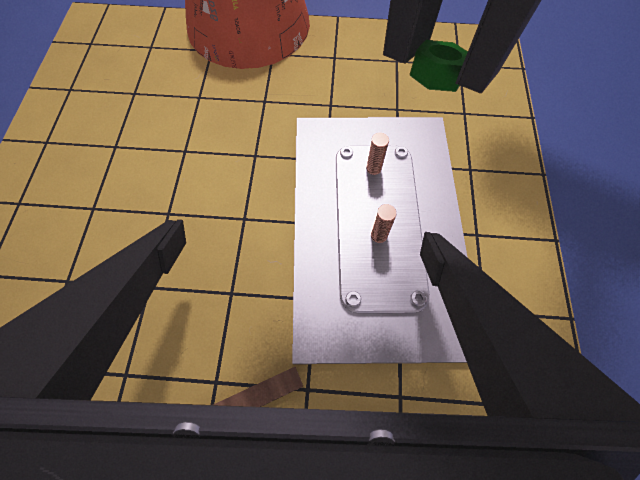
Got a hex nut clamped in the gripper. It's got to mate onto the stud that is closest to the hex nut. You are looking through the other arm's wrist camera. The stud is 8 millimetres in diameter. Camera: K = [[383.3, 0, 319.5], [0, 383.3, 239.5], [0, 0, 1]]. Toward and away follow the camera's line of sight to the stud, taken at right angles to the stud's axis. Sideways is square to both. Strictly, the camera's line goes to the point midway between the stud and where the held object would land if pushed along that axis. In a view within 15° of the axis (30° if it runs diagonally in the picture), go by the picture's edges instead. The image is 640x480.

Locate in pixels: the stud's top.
[387, 212]

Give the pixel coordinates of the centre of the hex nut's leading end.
[436, 78]

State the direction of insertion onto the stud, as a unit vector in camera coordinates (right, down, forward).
[0.00, 0.41, 0.91]

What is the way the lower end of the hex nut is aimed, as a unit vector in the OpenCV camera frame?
[-0.10, 0.63, 0.77]

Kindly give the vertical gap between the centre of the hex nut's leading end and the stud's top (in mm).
59.5 mm

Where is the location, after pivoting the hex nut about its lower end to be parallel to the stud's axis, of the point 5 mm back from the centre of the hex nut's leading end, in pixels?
[441, 62]

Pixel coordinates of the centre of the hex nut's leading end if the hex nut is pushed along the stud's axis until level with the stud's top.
[394, 195]

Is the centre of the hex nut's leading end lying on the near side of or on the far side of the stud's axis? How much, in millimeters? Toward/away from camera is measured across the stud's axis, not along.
far side, 8.5 mm

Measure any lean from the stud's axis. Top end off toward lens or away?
away

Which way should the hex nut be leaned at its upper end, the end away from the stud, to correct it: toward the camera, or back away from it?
Toward the camera

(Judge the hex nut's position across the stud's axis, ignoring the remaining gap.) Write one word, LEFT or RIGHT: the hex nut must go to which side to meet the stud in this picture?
LEFT

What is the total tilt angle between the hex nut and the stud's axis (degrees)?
16.5 deg
